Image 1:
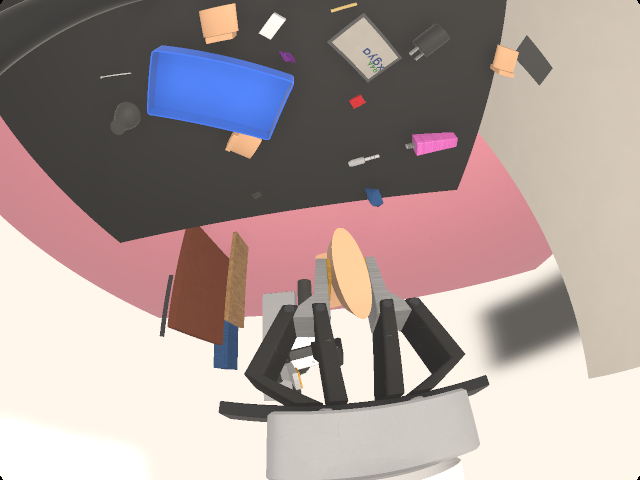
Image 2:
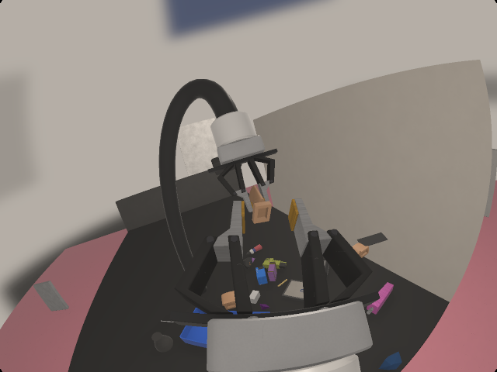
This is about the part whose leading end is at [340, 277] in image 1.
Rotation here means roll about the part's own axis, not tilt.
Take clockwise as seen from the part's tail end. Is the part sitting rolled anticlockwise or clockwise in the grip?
anticlockwise

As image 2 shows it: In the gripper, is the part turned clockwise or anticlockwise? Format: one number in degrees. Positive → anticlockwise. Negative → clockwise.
-13

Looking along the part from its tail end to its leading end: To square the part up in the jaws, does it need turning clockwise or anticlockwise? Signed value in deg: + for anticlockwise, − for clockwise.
-13
